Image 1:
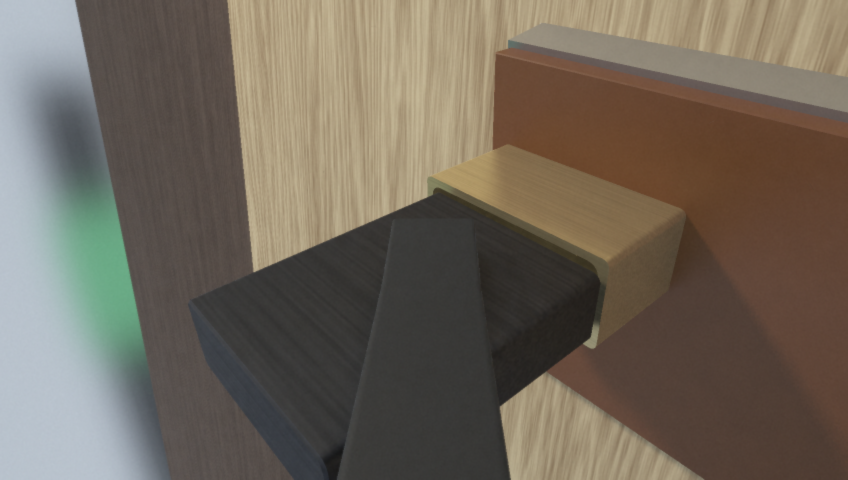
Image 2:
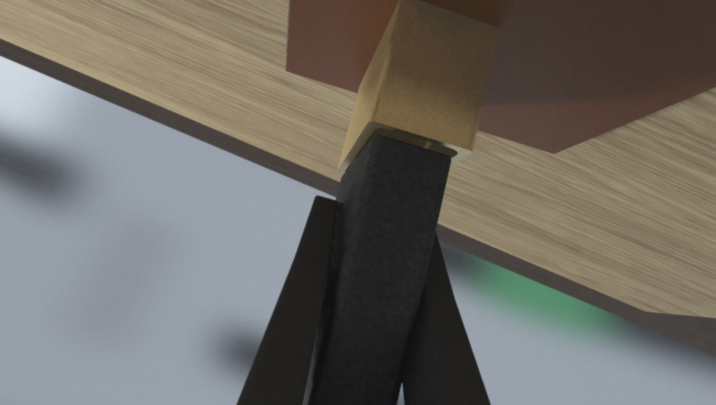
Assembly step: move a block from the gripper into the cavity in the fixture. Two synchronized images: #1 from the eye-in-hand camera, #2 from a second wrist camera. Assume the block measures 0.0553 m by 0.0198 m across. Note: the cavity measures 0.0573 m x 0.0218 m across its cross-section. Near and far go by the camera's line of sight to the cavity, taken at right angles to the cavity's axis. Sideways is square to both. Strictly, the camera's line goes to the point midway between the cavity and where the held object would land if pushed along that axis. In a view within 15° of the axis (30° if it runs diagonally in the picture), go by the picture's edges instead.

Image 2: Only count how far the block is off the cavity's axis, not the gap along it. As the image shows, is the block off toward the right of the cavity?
No
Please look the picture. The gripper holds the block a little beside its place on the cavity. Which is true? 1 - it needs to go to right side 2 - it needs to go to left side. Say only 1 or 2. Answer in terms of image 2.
1
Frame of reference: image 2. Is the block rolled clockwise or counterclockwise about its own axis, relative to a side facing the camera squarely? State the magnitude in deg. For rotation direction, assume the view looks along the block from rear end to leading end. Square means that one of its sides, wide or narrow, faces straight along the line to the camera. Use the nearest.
11° clockwise
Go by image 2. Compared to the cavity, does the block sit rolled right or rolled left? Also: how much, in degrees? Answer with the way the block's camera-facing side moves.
1° right
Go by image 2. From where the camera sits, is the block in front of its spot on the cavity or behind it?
in front
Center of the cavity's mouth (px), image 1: (503, 255)
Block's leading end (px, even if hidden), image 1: (507, 259)
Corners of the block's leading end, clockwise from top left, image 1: (437, 192), (600, 276), (589, 339), (438, 247)
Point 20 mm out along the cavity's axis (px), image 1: (448, 285)
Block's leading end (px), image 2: (387, 168)
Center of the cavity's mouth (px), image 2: (391, 164)
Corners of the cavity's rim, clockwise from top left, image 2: (377, 125), (462, 151), (401, 189), (343, 173)
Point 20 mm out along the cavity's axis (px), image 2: (376, 228)
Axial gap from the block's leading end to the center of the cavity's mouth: 2.5 mm
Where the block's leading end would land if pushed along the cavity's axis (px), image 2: (389, 160)
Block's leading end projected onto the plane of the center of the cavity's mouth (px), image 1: (513, 255)
